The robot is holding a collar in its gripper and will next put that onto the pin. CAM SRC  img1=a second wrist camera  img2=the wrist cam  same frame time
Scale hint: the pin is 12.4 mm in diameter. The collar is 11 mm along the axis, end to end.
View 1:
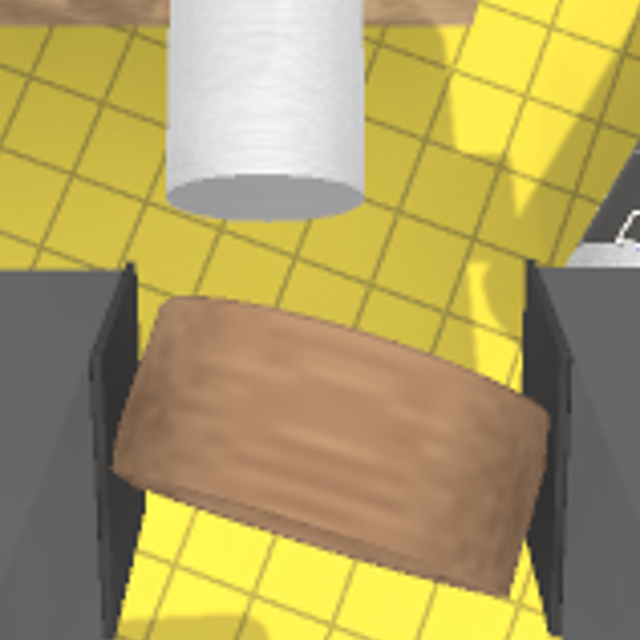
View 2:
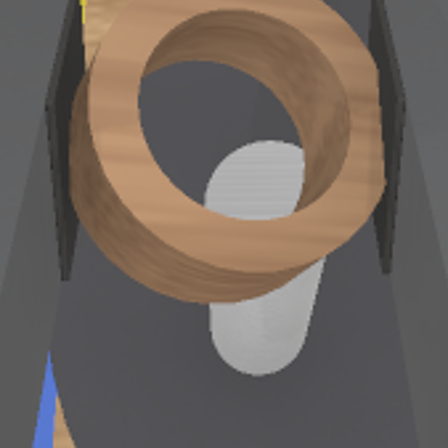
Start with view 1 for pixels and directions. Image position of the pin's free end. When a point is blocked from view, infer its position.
(265, 199)
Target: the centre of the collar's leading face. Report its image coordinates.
(357, 366)
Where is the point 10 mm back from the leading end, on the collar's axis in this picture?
(309, 523)
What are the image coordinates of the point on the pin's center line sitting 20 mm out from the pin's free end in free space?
(263, 524)
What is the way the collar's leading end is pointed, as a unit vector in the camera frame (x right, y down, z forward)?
[0.29, -0.93, 0.24]
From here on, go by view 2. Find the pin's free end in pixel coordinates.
(270, 203)
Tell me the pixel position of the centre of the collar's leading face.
(208, 154)
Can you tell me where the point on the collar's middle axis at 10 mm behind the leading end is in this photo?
(244, 112)
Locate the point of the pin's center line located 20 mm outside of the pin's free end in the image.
(279, 121)
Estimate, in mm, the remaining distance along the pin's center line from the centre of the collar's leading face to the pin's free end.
10.4 mm
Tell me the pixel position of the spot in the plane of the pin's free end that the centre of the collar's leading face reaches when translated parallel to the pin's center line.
(210, 194)
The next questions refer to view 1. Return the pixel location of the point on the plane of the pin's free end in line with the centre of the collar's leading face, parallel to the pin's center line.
(356, 202)
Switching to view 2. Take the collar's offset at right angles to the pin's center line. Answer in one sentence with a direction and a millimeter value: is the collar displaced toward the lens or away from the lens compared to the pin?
It is displaced 0.7 mm away from the lens.
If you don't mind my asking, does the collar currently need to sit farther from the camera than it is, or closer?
closer
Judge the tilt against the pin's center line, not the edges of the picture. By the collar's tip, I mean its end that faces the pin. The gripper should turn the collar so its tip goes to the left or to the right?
So the tip goes to the right.
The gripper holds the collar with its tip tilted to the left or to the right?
The tip is tilted to the left.
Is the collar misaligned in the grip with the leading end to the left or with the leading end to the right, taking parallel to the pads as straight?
Left
